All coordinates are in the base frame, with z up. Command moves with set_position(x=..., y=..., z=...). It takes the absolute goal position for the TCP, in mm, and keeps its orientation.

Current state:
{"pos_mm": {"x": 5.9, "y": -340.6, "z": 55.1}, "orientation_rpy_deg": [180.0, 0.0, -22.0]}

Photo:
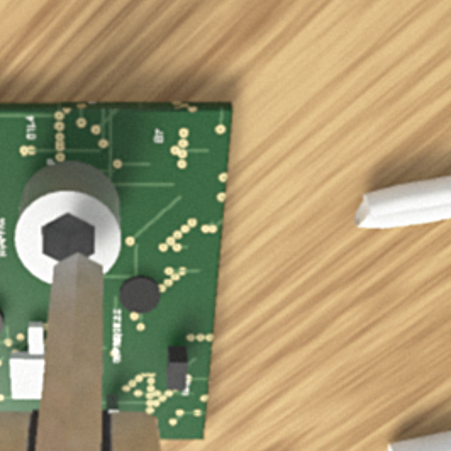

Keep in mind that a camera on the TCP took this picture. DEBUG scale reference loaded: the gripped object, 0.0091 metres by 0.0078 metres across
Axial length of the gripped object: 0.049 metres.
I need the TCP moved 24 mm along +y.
set_position(x=5.9, y=-316.6, z=55.1)
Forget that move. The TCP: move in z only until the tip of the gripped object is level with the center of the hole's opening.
set_position(x=5.9, y=-340.6, z=50.4)
